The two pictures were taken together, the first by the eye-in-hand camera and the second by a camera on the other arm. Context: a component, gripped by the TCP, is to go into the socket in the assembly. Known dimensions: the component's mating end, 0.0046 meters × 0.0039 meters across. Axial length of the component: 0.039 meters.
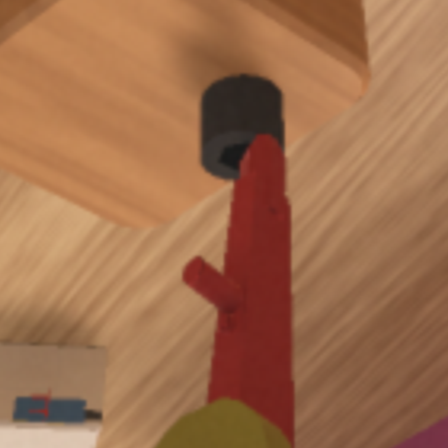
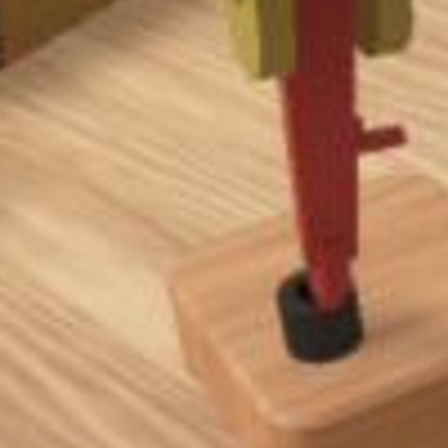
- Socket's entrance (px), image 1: [242, 156]
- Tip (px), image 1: [264, 141]
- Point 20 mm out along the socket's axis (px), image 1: [243, 361]
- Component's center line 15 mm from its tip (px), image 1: [257, 283]
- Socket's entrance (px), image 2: [315, 289]
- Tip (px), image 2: [332, 302]
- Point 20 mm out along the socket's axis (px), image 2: [286, 130]
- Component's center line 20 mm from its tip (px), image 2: [320, 136]
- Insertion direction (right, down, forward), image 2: [0.13, 0.87, 0.47]
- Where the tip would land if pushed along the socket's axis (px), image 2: [332, 304]
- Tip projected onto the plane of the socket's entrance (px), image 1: [264, 139]
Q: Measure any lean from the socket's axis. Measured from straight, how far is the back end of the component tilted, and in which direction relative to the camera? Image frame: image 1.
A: 3.9°, toward the camera
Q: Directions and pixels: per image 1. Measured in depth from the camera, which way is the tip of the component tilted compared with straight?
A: Away from the camera
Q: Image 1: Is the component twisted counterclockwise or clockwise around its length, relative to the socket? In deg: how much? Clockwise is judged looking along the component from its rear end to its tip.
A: 7.0° clockwise
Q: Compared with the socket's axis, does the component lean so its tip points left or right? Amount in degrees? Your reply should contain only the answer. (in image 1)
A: 3.5° right
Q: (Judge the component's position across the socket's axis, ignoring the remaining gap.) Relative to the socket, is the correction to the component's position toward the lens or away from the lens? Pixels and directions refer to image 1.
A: Away from the lens
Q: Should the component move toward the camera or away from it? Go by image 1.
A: away
